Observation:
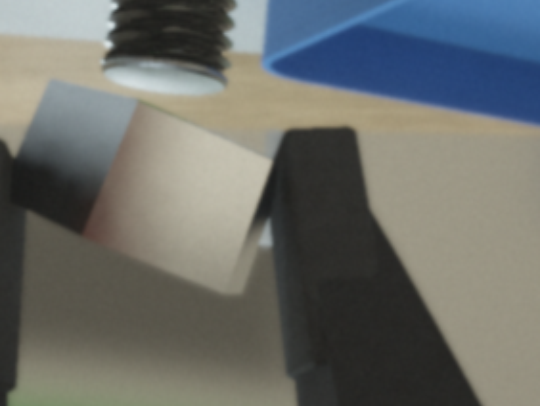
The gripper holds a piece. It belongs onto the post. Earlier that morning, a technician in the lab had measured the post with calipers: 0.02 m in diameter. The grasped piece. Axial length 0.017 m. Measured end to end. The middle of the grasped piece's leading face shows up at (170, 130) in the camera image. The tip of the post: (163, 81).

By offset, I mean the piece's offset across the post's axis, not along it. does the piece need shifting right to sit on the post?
no
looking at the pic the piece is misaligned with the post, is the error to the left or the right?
to the right
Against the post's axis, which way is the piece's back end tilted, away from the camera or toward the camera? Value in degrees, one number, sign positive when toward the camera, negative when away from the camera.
-1
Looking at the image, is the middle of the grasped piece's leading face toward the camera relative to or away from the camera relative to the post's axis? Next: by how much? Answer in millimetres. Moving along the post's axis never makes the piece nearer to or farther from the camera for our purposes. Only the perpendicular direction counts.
toward, 4 mm
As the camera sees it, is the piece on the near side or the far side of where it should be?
the near side
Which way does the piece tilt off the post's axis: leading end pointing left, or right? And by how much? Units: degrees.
right, 15°
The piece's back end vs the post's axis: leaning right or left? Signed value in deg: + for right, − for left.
-15
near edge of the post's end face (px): (164, 68)
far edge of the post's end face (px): (163, 92)
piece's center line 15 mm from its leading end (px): (129, 232)
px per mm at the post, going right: 6.7
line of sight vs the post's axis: 79°
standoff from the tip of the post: 8 mm
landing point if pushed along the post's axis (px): (176, 77)
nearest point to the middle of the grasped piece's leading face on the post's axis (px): (157, 132)
